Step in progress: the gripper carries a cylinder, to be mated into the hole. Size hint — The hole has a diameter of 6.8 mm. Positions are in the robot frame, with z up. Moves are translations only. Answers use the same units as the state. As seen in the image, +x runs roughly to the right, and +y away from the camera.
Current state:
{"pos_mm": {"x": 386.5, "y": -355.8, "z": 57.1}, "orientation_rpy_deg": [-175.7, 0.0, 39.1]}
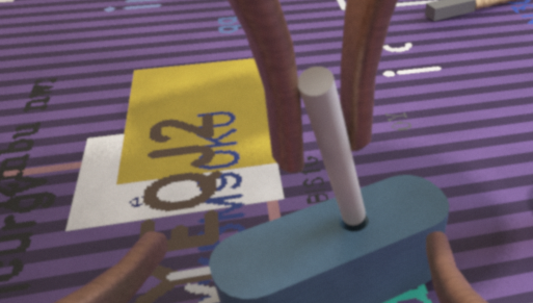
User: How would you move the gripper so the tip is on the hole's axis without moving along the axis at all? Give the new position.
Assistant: {"x": 386.5, "y": -355.8, "z": 57.1}
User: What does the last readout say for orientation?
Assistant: [-175.7, 0.0, 39.1]
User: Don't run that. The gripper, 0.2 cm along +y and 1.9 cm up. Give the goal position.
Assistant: {"x": 386.5, "y": -353.8, "z": 76.1}
